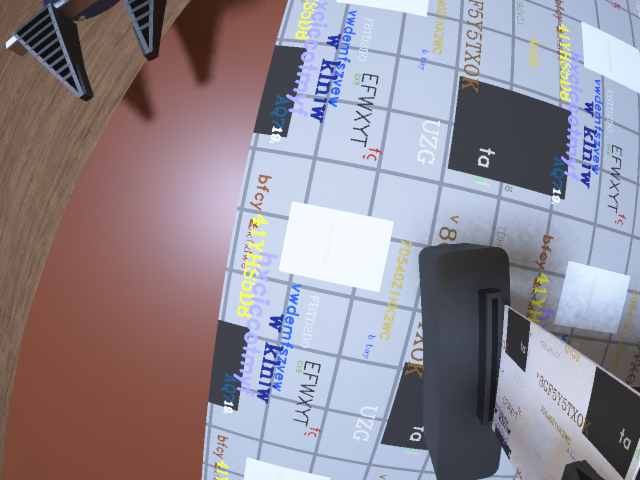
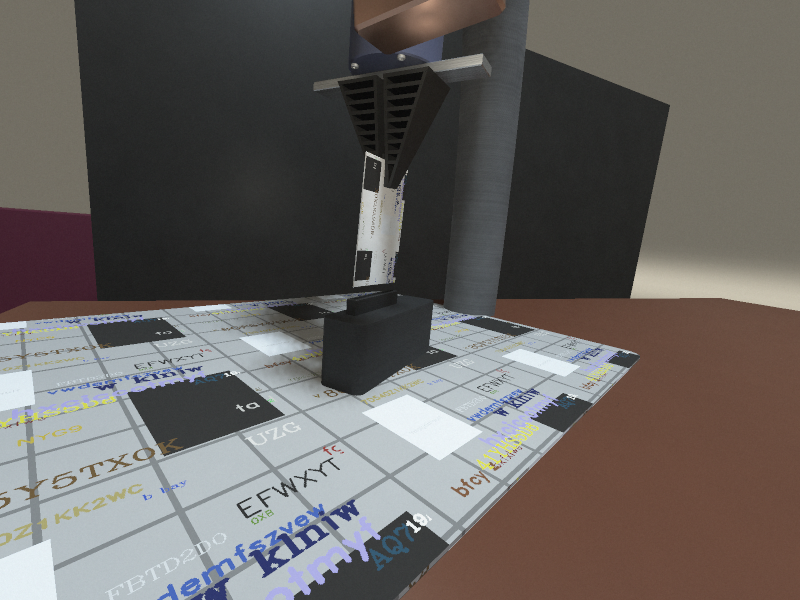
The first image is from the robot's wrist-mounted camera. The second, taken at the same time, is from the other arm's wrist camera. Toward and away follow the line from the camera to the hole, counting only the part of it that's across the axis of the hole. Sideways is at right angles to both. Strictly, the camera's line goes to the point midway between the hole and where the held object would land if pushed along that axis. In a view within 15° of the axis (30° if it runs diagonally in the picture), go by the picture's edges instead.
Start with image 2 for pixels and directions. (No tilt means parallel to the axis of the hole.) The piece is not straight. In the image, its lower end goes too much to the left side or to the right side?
left
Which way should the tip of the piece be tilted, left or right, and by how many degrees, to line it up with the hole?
Right, 2 degrees
